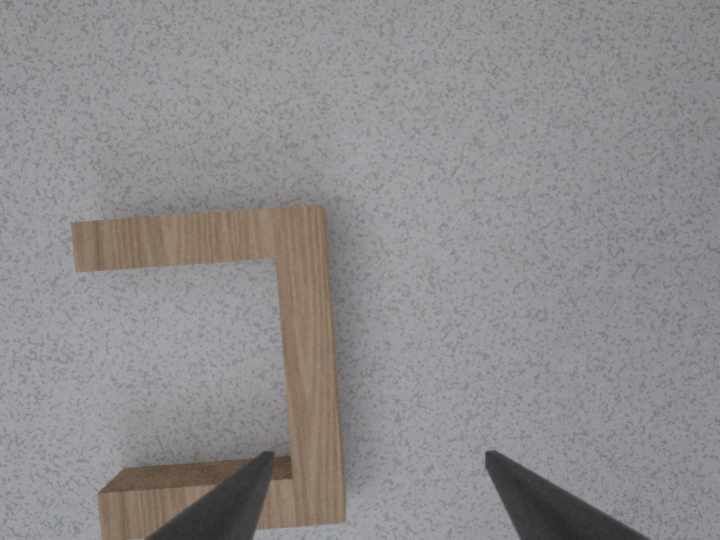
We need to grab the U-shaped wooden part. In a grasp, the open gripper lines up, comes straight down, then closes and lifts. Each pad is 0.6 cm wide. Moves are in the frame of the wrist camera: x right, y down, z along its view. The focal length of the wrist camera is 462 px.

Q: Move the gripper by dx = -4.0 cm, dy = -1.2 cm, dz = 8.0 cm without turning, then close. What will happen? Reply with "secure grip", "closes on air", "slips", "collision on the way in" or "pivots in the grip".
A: secure grip

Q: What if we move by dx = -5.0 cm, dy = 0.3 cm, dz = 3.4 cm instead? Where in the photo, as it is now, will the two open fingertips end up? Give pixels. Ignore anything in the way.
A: (152, 431) and (321, 430)

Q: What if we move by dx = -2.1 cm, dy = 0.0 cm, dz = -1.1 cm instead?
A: (187, 476) and (417, 476)
